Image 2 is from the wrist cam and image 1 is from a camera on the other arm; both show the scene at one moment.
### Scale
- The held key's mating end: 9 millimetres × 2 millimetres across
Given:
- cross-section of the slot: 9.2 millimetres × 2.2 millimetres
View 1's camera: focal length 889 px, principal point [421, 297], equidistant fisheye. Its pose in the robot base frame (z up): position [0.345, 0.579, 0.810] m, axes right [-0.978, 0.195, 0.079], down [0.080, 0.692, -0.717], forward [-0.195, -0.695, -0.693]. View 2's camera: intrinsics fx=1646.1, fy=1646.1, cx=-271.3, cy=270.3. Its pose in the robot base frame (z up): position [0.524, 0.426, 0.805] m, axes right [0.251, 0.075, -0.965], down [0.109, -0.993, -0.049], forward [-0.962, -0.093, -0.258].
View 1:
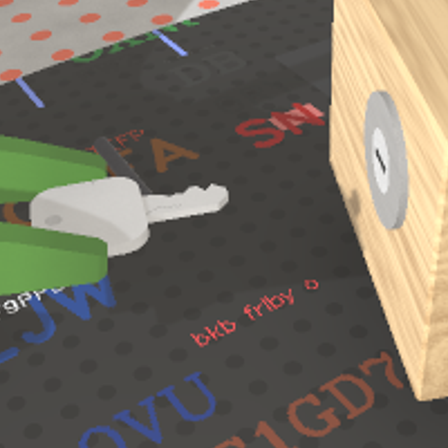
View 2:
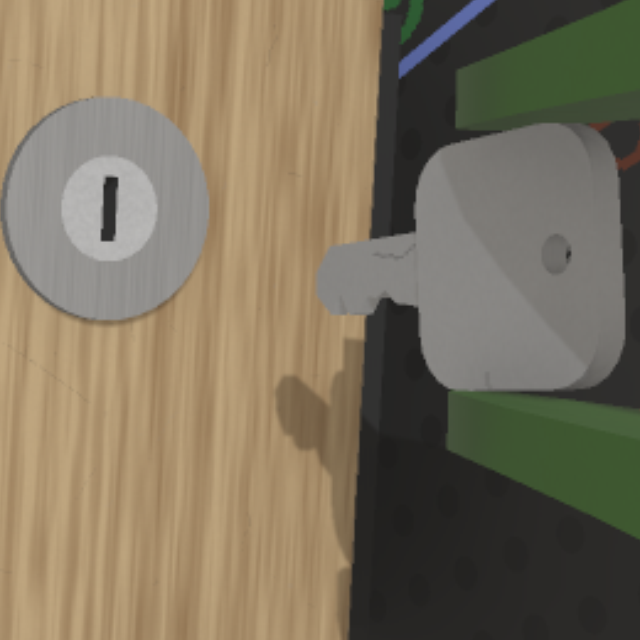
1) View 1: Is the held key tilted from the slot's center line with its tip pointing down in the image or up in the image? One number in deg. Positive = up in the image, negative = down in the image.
+2
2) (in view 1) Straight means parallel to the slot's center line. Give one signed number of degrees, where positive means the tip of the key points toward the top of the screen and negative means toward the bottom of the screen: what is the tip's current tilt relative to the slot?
2
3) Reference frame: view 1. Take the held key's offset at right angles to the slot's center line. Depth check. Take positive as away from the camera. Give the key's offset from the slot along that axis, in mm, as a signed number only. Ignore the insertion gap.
+14
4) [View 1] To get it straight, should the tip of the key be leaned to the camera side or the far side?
Lean it 5° to the camera side.
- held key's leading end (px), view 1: [227, 194]
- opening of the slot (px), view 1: [380, 160]
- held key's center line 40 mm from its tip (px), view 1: [59, 224]
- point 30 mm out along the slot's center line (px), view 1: [249, 176]
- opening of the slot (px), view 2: [109, 208]
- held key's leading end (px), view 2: [323, 284]
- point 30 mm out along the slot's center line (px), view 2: [225, 204]
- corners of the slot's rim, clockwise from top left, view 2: [104, 175], [118, 176], [114, 241], [100, 240]
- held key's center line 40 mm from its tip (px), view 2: [559, 255]
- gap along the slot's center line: 35 mm
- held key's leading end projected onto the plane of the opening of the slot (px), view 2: [177, 278]
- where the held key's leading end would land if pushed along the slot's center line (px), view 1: [368, 177]
